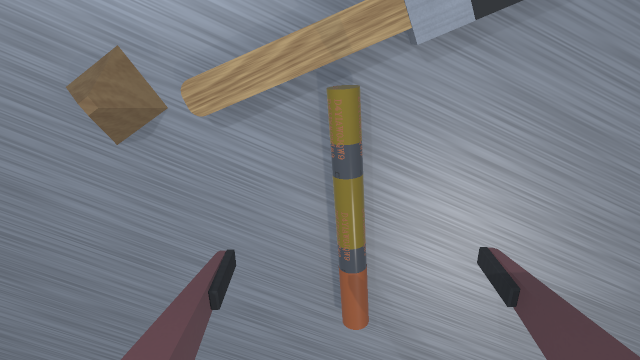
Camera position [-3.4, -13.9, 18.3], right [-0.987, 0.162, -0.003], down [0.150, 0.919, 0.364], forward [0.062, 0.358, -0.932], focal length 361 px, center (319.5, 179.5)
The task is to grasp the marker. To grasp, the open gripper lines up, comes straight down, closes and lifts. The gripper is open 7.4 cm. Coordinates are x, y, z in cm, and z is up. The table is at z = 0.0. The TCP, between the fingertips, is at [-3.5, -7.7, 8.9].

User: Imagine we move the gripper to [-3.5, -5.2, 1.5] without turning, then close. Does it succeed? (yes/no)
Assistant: no

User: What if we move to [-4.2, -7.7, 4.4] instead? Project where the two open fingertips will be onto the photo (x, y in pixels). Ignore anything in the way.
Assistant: [277, 194] and [453, 192]

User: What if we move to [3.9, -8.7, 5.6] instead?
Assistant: [65, 213] and [253, 210]
